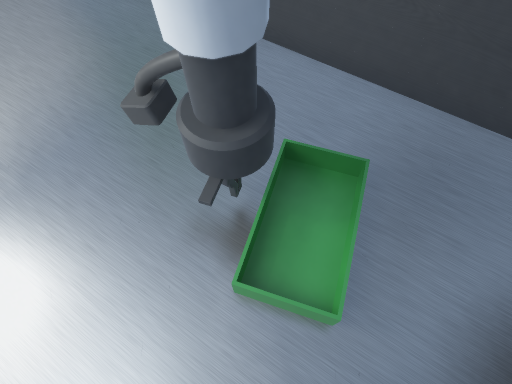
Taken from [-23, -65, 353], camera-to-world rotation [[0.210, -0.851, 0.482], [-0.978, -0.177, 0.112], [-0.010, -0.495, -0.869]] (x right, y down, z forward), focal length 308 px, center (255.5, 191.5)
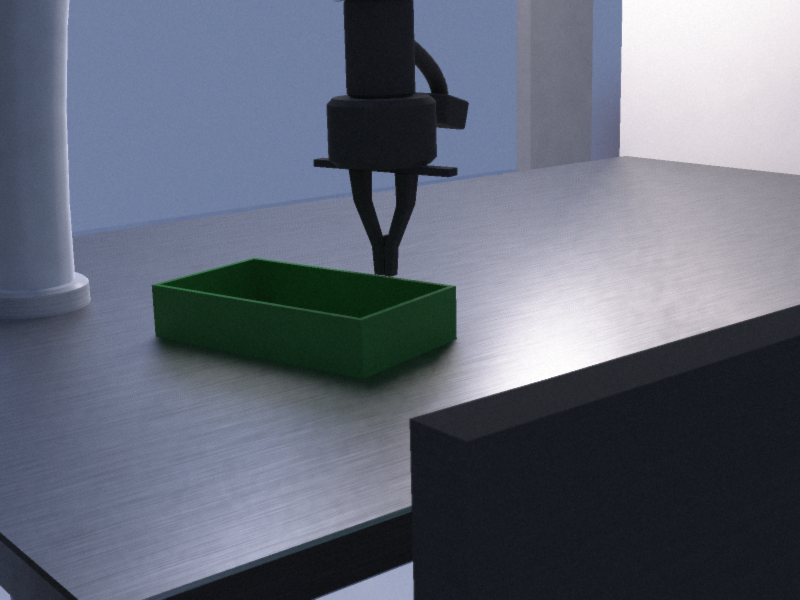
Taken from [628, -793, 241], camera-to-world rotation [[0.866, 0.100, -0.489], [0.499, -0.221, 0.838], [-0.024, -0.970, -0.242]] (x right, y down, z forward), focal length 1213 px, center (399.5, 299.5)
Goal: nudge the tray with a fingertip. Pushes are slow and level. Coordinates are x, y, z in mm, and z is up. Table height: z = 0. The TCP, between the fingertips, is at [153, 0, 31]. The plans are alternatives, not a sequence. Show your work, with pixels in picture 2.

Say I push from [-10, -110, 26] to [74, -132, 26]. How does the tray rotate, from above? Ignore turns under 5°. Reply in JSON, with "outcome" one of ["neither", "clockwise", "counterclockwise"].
Center of mass: [303, 320]
Path: [131, 291] to [199, 308]
Looking along the push, its line passes 58 mm right of the center of mass.
Pushing on the right turns it counterclockwise.
Answer: {"outcome": "counterclockwise"}

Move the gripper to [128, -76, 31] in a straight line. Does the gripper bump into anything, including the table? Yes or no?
Path of the gripper's tip: [385, 274] to [305, 292]
Height above the table: 31 mm to 31 mm
After 31 mm, a finger hits the tray at [337, 240].
Answer: Yes

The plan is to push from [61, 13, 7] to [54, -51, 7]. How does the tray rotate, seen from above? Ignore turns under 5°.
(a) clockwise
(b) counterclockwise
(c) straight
Center of mass: [303, 320]
Path: [299, 289] to [246, 306]
Looking along the push, its line passes 83 mm right of the center of mass.
Pushing on the right turns it counterclockwise.
Answer: b

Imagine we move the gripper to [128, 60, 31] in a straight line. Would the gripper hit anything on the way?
Path of the gripper's tip: [385, 274] to [396, 257]
Height above the table: 31 mm to 31 mm
Nothing is in the way.
Answer: No

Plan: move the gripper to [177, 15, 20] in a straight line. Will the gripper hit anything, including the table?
Path of the gripper's tip: [385, 274] to [422, 287]
Height above the table: 31 mm to 20 mm
Nothing is in the way.
Answer: No

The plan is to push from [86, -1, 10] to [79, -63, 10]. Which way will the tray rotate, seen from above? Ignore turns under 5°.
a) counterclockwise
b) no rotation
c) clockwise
Center of mass: [303, 320]
Path: [314, 293] to [263, 309]
Looking along the push, its line passes 57 mm right of the center of mass.
Pushing on the right turns it counterclockwise.
Answer: a
